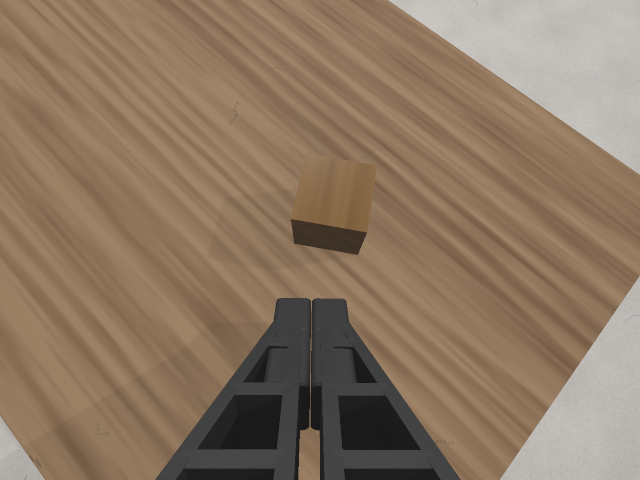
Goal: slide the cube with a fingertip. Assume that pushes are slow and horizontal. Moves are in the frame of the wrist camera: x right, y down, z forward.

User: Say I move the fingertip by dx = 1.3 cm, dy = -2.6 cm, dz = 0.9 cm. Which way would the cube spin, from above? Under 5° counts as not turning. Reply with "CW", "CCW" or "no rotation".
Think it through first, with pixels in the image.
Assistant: The push goes from [311, 318] to [350, 232].
In the image, it goes mostly up.
The center of mass is at [333, 206].
The push's line passes right of the center of mass.
Pushing up, right of the center of mass, turns it counterclockwise.
Answer: CCW

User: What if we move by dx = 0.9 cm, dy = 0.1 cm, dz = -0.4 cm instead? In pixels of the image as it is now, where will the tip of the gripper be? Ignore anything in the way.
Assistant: [342, 324]
